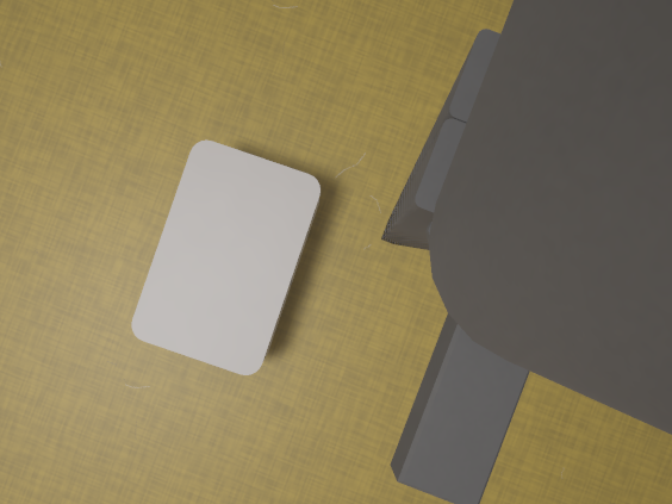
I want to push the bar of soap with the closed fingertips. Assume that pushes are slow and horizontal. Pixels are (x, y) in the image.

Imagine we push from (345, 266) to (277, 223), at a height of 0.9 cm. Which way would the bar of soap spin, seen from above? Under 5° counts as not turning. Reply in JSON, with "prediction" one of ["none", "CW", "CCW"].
{"prediction": "CCW"}
